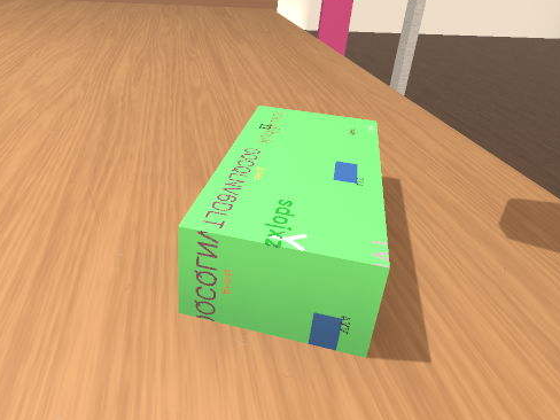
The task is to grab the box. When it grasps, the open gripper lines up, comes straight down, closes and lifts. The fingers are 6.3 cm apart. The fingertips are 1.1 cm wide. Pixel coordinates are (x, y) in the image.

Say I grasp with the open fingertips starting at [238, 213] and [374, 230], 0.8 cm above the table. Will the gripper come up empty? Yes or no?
Yes
